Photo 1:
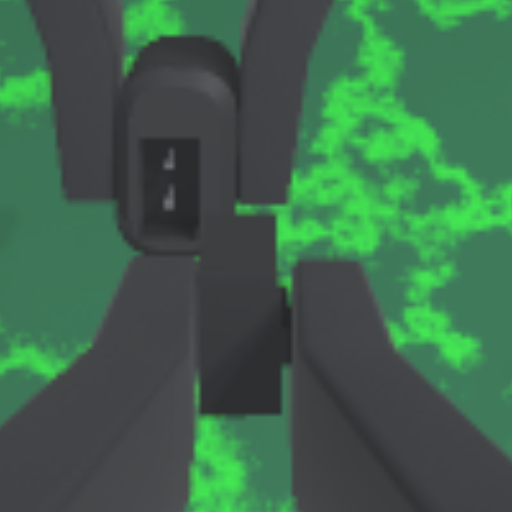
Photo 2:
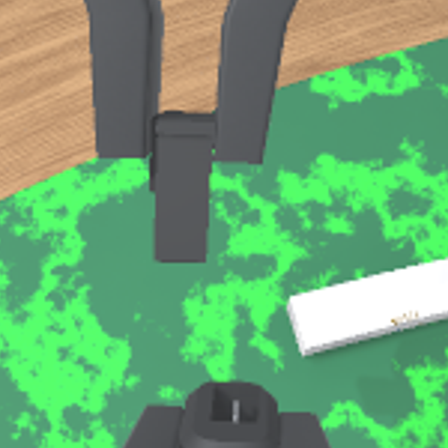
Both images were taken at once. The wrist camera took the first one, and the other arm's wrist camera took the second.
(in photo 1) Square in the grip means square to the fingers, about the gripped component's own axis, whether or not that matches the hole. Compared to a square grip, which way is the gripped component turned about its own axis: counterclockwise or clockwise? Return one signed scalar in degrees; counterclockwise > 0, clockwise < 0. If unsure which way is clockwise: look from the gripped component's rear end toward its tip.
2
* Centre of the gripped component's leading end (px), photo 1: (241, 268)
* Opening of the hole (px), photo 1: (168, 188)
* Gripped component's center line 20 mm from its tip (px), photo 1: (239, 336)
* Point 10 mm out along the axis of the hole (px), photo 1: (163, 212)
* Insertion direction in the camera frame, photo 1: [-0.10, -0.43, 0.90]
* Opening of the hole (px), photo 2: (236, 402)
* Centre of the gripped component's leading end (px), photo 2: (181, 250)
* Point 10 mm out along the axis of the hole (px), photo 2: (239, 352)
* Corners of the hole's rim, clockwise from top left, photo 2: (214, 383), (259, 386), (260, 423), (210, 420)
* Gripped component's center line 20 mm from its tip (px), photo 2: (187, 134)
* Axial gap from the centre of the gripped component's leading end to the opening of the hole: 27.9 mm
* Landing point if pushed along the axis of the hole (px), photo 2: (177, 397)
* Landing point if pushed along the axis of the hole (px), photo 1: (244, 195)
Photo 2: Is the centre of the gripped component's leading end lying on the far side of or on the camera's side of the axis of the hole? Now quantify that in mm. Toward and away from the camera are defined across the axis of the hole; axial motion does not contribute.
Far side, 1.1 mm
